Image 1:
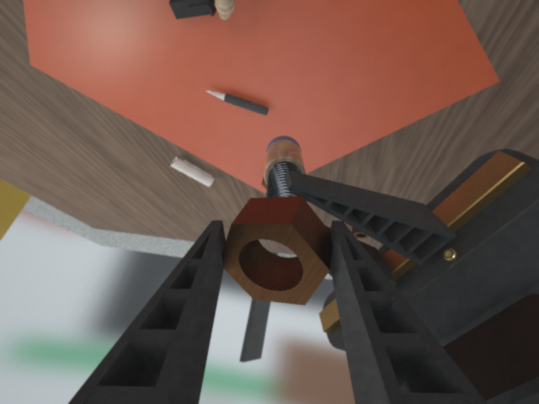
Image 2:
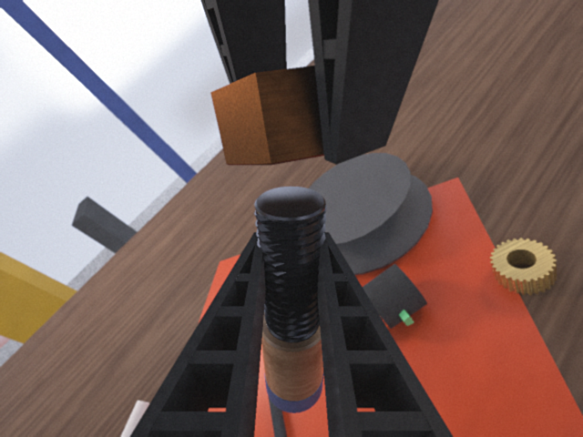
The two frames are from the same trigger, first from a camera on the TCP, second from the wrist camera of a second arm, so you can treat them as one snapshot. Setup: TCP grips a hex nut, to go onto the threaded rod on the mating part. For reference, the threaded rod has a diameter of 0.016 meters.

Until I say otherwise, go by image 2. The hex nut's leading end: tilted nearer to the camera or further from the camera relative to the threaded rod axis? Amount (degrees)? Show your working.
Leading end at (297, 153)
10 mm back along its center line: (290, 101)
If it were straight, that would be at (297, 101)
The difference has a component of 1.9 px further from the camera
At about 0.84 px/mm, that's 1.9 / 0.84 = 2.3 mm
Its tail end leans asin(2.3 / 10) = 13° that way, so its leading end points nearer to the camera
So: 13° nearer

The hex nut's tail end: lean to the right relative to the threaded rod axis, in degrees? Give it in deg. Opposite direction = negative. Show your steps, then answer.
Leading end at (297, 153)
10 mm back along its center line: (290, 101)
If it were straight, that would be at (297, 101)
The difference has a component of 6.9 px to the left
At about 5.18 px/mm, that's 6.9 / 5.18 = 1.3 mm
Its tail end leans asin(1.3 / 10) = 7° that way, so its leading end points to the right
So: -7

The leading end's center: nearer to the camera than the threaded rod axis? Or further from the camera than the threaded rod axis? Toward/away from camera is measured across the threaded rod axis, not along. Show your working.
Image 2: leading end at (297, 153), threaded rod at (290, 200)
Image 1: leading end at (282, 235), threaded rod at (287, 225)
Let g be the gap along the axis, d the offset away from image 2's camera, and s the offset to the right in image 2
s ≈ 1.8 mm
In image 2 it looks 9.8 mm out along the axis: 0.89 g + 0.46 d - 0.01 s = 9.8
In image 1 it looks -1.5 mm across the axis (right is positive): -0.8 d + 0.6 s = -1.5
Solving: g = 9.4 mm, d = 3.2 mm
So: further
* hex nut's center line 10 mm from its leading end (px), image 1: (273, 257)
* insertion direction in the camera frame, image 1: [0.03, -0.51, 0.86]
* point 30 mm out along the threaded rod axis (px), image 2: (286, 34)
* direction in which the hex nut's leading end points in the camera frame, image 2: [0.15, 0.94, 0.31]
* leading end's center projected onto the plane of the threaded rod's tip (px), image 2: (298, 193)
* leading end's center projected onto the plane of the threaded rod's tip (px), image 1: (282, 217)

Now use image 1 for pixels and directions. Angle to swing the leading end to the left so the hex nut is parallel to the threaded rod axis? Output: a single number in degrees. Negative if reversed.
15

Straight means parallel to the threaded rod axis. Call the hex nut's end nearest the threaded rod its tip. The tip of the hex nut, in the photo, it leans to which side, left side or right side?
right

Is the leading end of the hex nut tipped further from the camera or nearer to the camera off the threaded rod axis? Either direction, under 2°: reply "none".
none
